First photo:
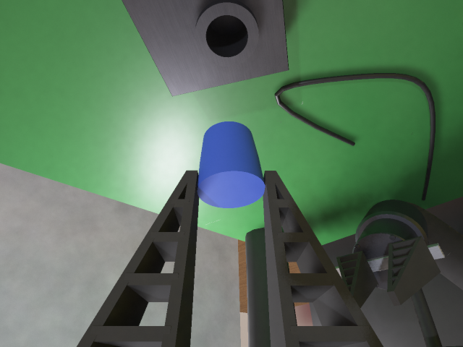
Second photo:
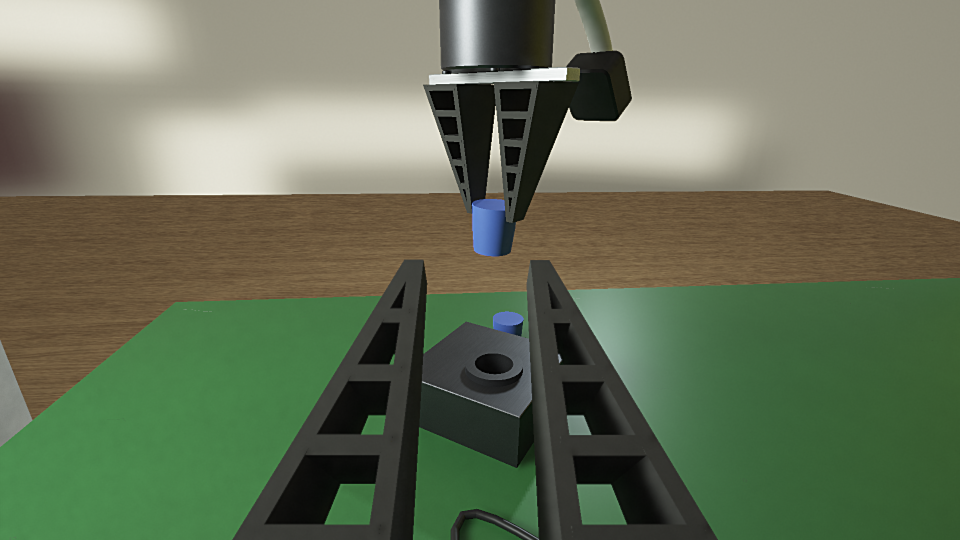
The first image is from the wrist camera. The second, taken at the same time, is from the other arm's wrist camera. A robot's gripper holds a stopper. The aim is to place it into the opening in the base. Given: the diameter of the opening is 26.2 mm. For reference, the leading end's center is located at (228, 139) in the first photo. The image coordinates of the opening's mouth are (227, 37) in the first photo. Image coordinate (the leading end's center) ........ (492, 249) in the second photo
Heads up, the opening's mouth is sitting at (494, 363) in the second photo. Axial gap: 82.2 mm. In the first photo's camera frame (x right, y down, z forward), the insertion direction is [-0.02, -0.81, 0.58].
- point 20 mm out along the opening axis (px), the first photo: (227, 55)
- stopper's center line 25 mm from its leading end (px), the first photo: (231, 184)
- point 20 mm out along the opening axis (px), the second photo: (494, 337)
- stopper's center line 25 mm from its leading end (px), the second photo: (494, 209)
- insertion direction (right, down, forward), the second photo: [-0.01, 0.94, 0.35]
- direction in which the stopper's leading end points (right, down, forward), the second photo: [-0.05, 0.93, 0.37]
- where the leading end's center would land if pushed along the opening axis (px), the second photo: (489, 366)
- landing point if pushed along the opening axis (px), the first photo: (227, 44)
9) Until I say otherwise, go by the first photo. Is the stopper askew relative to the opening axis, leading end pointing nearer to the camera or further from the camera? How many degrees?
0 degrees
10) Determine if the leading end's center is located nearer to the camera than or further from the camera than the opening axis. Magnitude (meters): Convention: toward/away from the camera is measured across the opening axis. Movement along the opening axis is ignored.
further, 0.0046 m
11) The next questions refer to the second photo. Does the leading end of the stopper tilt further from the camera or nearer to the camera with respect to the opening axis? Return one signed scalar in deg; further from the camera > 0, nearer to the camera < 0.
1
